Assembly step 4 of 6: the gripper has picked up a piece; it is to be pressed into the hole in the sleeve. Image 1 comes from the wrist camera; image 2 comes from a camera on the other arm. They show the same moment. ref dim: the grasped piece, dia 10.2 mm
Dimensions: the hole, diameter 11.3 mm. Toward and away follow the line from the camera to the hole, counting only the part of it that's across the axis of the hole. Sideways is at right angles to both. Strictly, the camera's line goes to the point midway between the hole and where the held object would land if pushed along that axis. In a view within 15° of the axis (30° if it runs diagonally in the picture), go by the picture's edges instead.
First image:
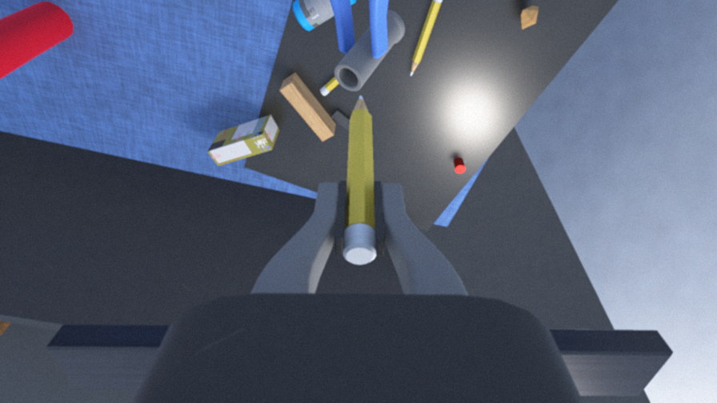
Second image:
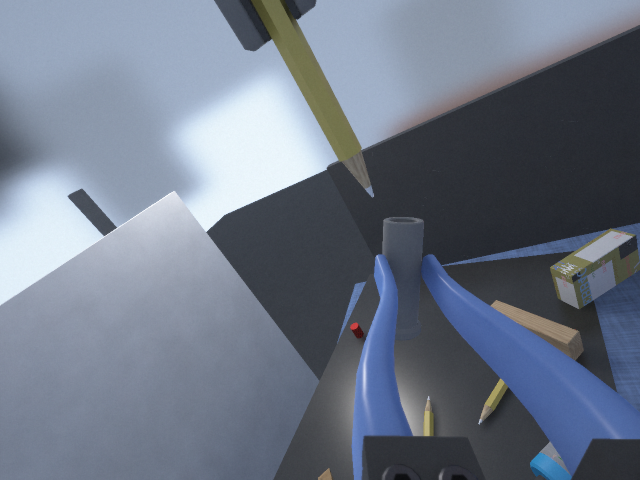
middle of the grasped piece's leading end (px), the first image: [360, 96]
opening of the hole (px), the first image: [347, 78]
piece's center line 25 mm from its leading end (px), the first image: [360, 124]
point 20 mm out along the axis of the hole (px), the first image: [327, 103]
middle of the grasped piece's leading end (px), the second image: [373, 196]
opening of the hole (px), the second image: [403, 220]
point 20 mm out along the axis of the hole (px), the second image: [405, 170]
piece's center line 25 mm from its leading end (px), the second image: [344, 142]
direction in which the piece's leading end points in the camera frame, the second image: [0.51, 0.79, 0.34]
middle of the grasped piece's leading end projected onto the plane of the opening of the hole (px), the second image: [372, 219]
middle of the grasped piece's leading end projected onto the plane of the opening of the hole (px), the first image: [369, 84]
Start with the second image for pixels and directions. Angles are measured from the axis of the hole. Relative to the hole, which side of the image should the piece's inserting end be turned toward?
Left
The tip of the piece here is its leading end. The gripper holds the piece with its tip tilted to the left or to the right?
The tip is tilted to the right.
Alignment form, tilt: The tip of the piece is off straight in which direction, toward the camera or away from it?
The tip is off straight by 16° away from the camera.
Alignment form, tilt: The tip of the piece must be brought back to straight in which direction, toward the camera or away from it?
The tip must be brought back 16° toward the camera.
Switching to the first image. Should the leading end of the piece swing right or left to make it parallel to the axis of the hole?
right
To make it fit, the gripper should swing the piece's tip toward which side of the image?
Right
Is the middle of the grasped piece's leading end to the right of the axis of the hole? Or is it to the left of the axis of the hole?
right
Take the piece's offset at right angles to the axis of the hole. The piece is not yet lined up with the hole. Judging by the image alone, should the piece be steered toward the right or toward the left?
Toward the left
